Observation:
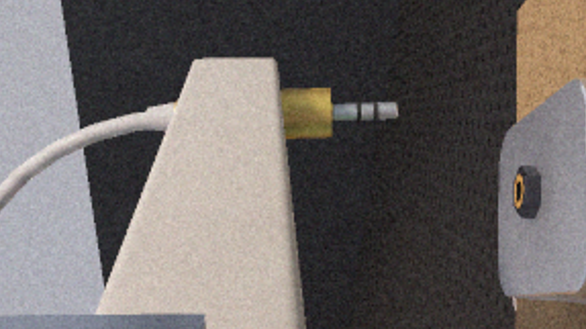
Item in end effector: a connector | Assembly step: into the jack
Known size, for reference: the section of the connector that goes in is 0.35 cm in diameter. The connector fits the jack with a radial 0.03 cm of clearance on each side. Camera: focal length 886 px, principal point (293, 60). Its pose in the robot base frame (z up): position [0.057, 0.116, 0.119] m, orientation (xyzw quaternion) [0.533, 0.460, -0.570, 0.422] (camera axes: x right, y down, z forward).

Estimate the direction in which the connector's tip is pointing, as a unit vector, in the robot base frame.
[-0.10, 0.05, -0.99]

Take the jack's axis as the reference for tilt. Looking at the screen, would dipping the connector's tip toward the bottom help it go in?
Yes

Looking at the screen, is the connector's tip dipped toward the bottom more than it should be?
No

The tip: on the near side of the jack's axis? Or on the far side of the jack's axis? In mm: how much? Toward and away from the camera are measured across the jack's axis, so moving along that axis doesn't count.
far side, 12.4 mm

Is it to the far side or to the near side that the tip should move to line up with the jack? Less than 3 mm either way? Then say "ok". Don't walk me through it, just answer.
near side

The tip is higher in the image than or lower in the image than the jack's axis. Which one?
higher

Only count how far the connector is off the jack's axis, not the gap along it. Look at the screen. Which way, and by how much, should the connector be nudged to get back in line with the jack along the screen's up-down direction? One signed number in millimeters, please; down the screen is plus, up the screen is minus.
+14.4 mm

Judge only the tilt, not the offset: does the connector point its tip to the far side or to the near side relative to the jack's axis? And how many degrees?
near side, 2°

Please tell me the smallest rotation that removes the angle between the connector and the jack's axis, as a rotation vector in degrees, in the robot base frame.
[-3, -6, 0]

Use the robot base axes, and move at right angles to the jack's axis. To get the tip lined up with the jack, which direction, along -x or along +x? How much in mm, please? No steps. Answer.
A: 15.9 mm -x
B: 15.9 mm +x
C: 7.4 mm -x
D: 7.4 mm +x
B
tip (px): (398, 110)
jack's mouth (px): (518, 191)
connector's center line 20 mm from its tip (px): (302, 113)
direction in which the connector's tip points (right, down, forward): [1.00, -0.04, -0.03]
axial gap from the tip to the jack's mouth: 23.0 mm
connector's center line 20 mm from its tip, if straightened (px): (302, 103)
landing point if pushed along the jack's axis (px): (507, 118)
